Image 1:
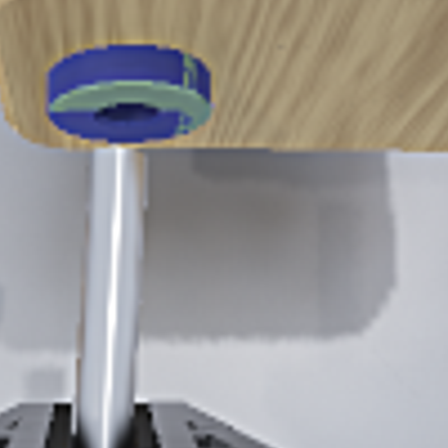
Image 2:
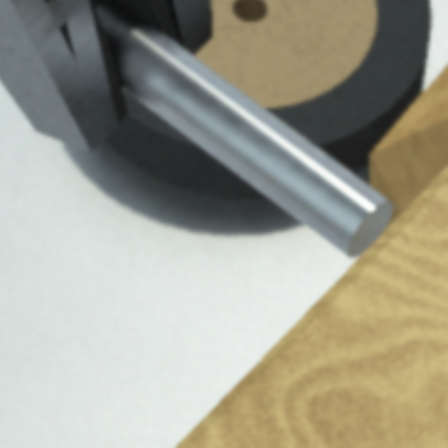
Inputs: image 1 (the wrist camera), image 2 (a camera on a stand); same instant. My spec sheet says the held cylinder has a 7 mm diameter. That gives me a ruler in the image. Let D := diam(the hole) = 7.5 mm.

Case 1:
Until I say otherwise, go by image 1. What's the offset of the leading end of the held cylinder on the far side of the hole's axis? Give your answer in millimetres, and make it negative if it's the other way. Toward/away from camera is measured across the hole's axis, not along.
-0.3

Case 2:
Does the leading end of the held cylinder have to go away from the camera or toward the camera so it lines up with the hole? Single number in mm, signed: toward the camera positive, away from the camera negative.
-0.3

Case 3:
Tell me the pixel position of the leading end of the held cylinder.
[117, 156]

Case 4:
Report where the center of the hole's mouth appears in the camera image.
[129, 116]

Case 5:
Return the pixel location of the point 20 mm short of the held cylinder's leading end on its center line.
[109, 316]

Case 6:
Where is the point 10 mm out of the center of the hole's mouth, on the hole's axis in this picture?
[131, 192]

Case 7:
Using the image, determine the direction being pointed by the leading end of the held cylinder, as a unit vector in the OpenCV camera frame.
[0.06, -0.99, 0.15]

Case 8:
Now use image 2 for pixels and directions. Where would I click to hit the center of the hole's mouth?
[403, 269]

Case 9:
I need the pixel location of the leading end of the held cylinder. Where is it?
[370, 229]

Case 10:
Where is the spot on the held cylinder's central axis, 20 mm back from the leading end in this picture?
[222, 119]

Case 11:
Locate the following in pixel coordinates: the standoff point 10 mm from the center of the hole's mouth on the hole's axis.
[324, 217]

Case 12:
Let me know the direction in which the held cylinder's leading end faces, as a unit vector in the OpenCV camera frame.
[0.78, 0.55, -0.29]

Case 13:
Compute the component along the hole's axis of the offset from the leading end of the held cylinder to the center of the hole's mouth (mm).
5.4

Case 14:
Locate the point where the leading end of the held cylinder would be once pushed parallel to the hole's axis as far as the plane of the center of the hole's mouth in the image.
[413, 257]

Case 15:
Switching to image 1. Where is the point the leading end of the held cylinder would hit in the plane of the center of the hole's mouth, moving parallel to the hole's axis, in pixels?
[116, 115]
